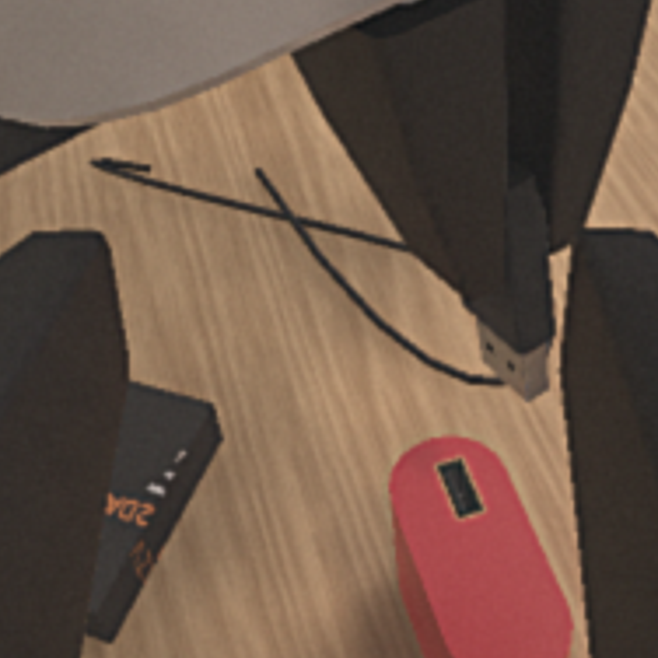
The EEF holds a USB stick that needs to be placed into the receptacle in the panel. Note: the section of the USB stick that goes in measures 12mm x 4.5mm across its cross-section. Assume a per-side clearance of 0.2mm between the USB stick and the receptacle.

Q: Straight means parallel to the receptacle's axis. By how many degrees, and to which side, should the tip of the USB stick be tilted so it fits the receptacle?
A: 6° to the left
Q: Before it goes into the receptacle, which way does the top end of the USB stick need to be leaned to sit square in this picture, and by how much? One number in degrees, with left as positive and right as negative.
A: -6°
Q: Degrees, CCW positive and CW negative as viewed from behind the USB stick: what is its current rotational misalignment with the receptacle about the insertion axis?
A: 16°
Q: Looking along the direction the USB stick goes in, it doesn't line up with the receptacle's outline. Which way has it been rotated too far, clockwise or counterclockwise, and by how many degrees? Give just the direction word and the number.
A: counterclockwise 16
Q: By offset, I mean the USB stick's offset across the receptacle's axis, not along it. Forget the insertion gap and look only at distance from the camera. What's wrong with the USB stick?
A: Too close to the camera.
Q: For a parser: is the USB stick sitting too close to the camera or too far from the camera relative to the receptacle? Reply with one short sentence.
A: It is too close to the camera.
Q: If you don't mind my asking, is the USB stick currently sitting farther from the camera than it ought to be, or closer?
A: closer
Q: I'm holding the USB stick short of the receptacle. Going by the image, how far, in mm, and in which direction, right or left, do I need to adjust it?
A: 9.1 mm, left
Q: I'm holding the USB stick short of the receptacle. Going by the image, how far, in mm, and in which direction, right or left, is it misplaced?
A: 9.1 mm, right
